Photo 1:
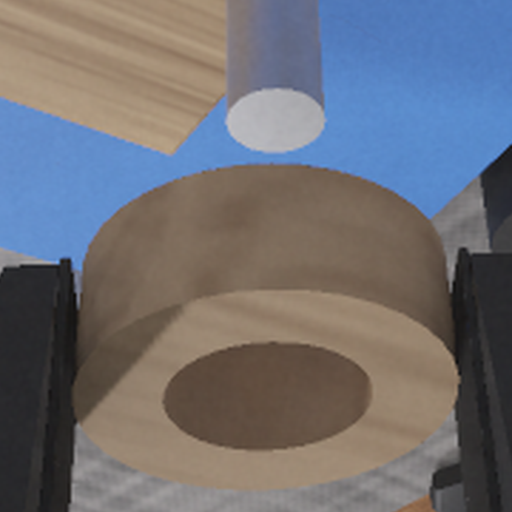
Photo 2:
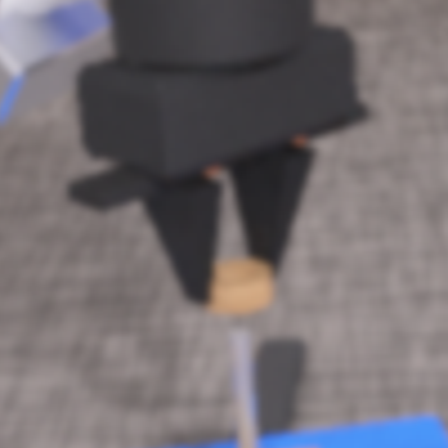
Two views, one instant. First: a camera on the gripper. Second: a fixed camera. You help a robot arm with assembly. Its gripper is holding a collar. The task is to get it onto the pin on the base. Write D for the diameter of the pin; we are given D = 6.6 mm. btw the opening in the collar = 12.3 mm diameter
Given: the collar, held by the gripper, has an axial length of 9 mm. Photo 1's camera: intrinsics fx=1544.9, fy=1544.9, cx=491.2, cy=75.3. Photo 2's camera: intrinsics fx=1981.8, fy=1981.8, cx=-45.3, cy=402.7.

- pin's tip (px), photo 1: (276, 121)
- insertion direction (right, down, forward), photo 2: [0.13, 0.90, 0.42]
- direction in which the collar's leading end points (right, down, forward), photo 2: [0.13, 0.90, 0.42]
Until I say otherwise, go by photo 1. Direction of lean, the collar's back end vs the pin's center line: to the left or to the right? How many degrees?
0.4° left
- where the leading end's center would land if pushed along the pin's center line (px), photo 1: (264, 131)
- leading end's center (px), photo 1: (267, 273)
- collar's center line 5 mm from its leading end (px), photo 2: (235, 285)
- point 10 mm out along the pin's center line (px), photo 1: (279, 241)
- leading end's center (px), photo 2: (236, 300)
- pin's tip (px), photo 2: (239, 332)
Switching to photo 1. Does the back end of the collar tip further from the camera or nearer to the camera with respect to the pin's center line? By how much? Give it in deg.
0.0°
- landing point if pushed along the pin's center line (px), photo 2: (239, 334)
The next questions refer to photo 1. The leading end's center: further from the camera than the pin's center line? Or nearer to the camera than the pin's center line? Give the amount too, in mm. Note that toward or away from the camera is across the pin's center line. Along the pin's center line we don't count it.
1.0 mm further
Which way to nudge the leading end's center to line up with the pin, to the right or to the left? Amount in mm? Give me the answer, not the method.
0.8 mm right
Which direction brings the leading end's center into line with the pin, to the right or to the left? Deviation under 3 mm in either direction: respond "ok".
ok
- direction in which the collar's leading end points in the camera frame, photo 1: [-0.11, -0.74, 0.66]
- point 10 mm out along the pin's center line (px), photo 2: (237, 303)
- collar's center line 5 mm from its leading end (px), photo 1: (268, 341)
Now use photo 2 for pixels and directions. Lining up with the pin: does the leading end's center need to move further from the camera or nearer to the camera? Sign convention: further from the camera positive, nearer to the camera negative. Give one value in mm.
1.3
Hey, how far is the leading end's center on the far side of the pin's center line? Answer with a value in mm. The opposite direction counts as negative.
-1.3
